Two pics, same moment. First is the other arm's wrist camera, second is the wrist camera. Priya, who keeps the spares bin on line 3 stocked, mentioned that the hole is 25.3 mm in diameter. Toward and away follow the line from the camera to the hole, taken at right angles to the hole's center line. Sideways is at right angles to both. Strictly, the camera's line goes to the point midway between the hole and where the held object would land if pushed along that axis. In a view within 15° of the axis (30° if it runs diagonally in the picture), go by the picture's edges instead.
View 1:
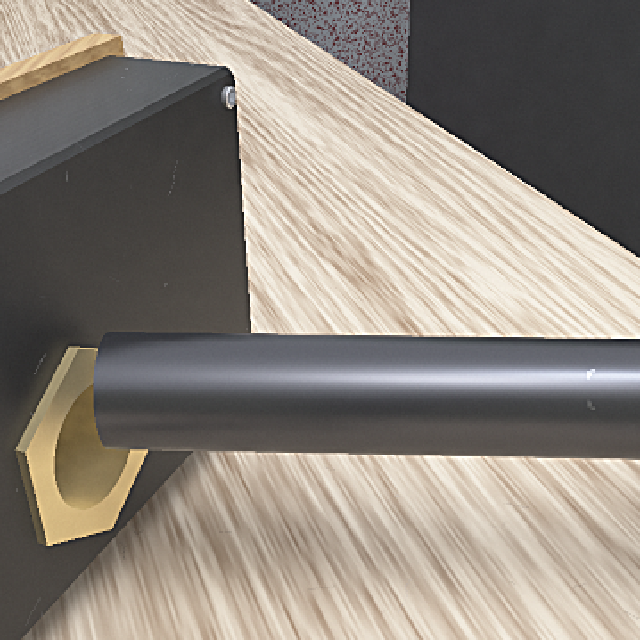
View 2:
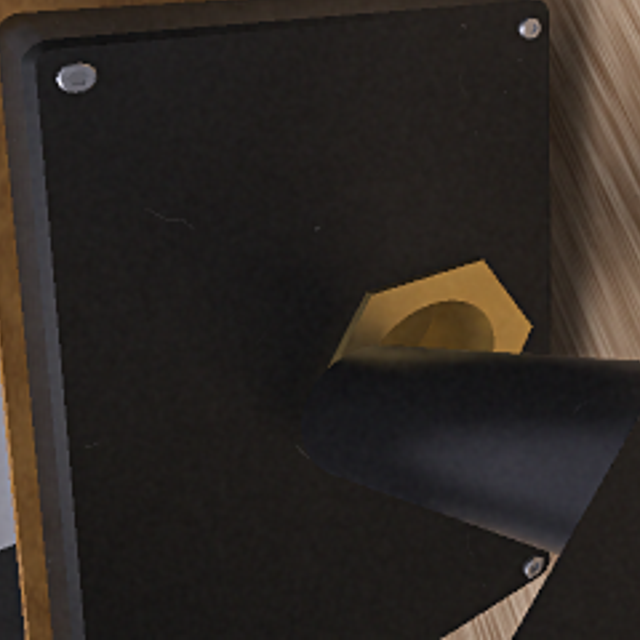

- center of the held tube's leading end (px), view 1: (110,390)
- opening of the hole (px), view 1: (96,445)
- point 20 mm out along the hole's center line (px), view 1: (187,469)
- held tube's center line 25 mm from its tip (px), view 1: (248,392)
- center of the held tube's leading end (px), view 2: (368,409)
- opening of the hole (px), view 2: (432,365)
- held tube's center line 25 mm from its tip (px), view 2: (427,420)
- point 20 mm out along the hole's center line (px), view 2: (482,410)
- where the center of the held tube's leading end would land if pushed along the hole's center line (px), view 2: (356,396)
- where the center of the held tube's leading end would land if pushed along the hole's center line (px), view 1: (84,384)

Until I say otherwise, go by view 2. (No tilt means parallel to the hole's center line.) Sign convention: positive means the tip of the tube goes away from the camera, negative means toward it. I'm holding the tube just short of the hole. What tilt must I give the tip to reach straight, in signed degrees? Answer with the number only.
-18

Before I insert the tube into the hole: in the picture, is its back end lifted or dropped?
Lifted

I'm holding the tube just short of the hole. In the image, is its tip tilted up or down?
Down

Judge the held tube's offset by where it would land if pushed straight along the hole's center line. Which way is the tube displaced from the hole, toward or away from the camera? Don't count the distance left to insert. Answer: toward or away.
toward

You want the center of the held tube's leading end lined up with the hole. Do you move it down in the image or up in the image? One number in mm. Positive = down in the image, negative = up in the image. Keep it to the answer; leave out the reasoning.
-12

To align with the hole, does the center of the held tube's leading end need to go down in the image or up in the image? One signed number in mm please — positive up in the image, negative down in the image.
12
